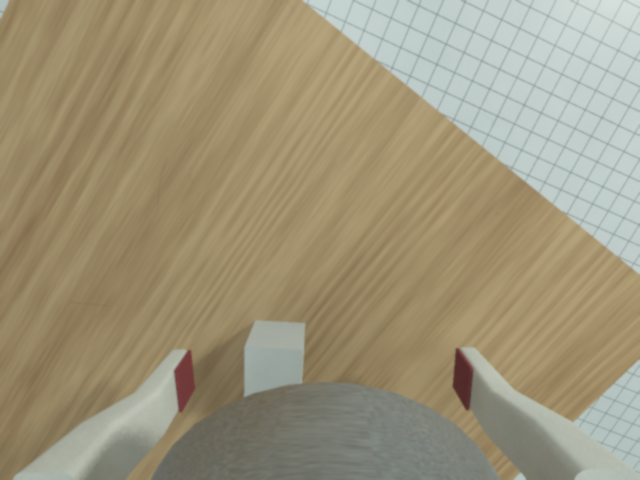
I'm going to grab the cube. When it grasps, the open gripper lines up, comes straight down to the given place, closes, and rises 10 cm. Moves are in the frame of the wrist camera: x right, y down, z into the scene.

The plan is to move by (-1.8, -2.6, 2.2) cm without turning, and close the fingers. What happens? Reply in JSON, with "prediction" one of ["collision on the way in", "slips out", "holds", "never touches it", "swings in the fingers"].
{"prediction": "never touches it"}

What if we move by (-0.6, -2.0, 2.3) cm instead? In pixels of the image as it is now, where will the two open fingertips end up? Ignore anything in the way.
(197, 308) and (421, 306)
